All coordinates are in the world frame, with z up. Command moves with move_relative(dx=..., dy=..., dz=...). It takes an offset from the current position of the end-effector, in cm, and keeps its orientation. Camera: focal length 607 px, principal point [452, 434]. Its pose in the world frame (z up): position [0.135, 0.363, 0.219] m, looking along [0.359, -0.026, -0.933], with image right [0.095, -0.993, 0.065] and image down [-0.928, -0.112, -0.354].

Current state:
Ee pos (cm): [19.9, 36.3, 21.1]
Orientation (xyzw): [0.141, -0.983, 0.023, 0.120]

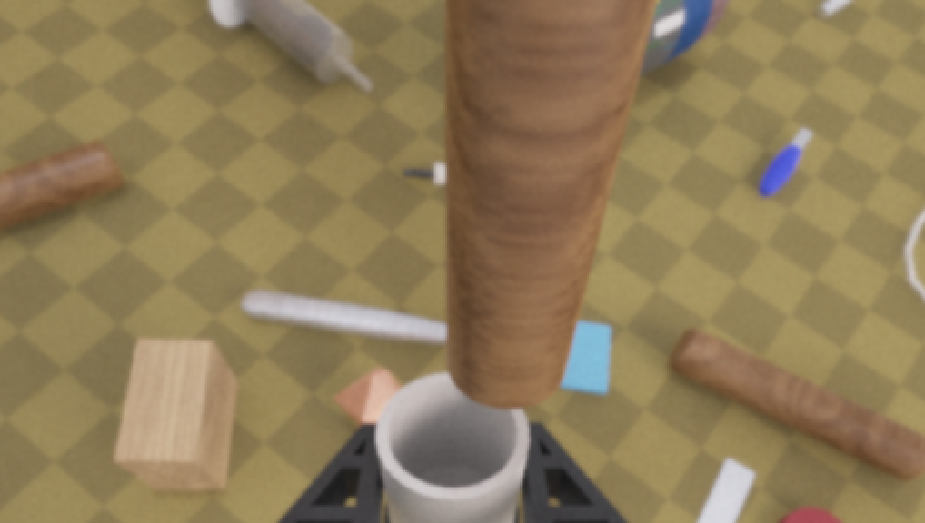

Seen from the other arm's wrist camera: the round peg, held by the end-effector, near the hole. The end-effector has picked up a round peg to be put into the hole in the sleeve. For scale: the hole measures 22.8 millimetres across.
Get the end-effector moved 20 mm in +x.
move_relative(dx=2.0, dy=0.0, dz=0.0)
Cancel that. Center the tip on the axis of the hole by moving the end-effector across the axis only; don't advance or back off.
move_relative(dx=-0.5, dy=0.8, dz=0.0)
